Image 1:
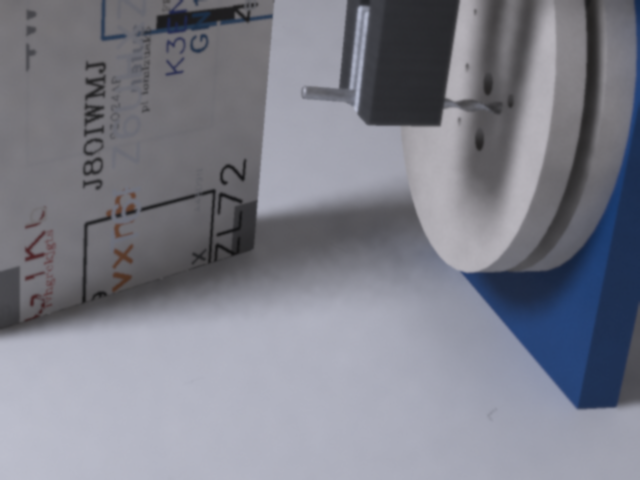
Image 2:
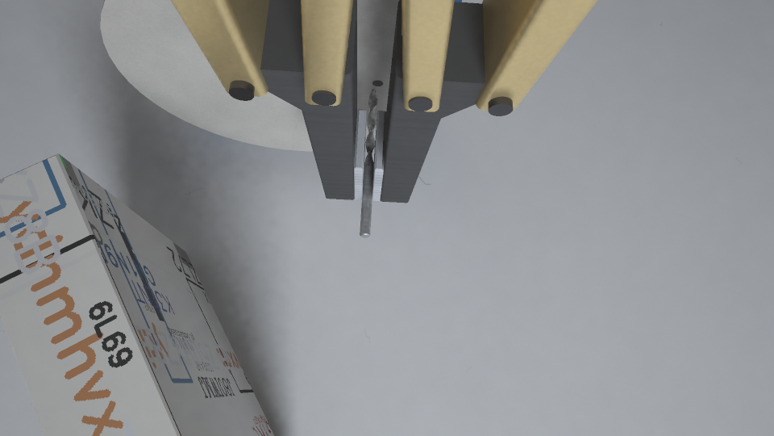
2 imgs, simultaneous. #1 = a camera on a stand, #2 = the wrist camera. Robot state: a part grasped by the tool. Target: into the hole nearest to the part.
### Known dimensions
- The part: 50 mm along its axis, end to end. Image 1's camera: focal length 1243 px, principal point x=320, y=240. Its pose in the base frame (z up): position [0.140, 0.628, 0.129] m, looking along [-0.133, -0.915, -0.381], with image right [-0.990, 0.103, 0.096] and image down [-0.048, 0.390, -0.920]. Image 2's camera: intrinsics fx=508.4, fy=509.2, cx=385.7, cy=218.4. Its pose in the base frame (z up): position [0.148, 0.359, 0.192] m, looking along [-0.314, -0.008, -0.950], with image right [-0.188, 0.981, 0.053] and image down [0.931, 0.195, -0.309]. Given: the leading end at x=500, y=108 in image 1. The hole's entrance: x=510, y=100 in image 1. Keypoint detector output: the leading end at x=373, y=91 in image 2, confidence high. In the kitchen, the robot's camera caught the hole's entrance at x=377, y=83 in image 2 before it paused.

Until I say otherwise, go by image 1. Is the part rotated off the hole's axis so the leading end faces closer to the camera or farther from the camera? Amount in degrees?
0°
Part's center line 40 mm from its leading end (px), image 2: x=366, y=205
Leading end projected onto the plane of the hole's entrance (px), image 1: x=507, y=108

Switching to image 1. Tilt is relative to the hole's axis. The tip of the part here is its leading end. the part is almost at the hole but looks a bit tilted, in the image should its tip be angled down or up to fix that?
its tip should be angled up.

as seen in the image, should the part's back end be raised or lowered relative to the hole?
it should be lowered.
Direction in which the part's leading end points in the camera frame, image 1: [0.96, 0.04, 0.28]
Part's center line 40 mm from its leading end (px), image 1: x=342, y=95
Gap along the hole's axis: 2 mm

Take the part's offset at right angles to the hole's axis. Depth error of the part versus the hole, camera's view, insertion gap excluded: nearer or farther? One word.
farther

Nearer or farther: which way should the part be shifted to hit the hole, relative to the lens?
Nearer
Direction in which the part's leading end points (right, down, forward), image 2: [0.04, -0.93, 0.37]
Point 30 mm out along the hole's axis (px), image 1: x=392, y=98

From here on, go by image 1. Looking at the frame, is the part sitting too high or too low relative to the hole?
Too low

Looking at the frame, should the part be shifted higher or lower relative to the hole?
Higher
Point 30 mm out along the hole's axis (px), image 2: x=373, y=169
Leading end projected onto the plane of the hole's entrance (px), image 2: x=374, y=87

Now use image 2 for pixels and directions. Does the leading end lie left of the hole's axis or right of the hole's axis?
Left

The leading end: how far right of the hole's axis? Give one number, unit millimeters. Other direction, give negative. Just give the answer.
-1
